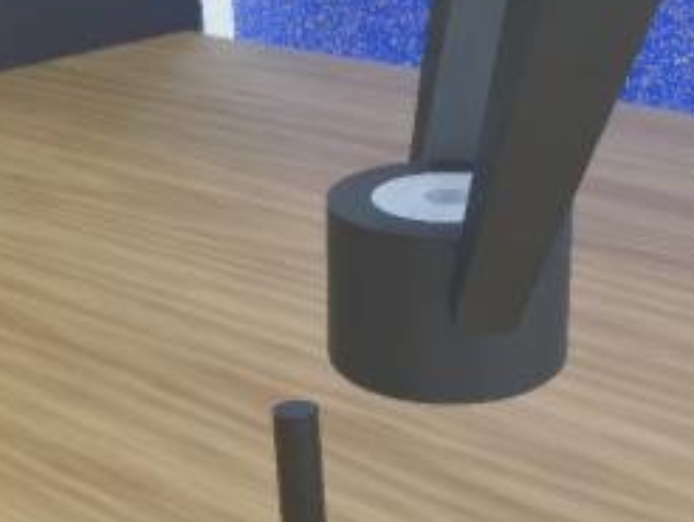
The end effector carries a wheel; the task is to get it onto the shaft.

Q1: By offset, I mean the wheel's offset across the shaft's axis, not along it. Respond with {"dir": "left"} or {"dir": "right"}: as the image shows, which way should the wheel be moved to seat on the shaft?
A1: {"dir": "left"}

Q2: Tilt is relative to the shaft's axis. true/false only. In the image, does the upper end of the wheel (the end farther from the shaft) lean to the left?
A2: false

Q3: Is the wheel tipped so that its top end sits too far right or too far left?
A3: right

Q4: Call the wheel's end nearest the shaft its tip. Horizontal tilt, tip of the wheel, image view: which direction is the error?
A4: Left

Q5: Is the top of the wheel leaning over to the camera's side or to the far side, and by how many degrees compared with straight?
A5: To the camera's side, 2.7 degrees.
